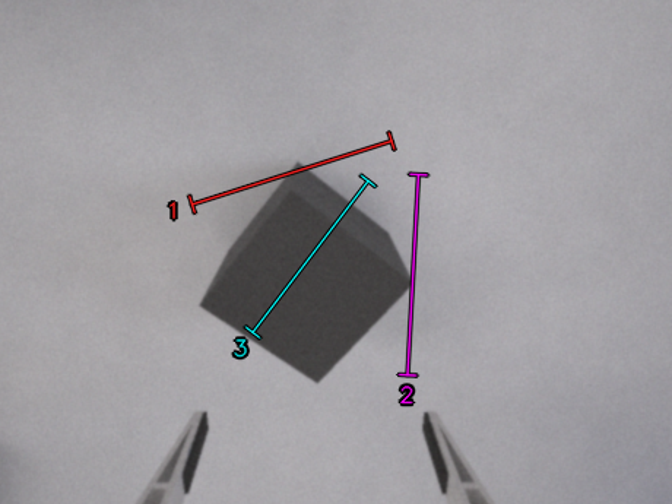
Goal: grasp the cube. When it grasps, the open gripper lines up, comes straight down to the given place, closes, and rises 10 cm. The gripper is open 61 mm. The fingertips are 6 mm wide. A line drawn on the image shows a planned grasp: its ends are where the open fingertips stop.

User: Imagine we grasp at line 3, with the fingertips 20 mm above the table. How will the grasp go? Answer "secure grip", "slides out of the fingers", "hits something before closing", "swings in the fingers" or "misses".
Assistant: secure grip
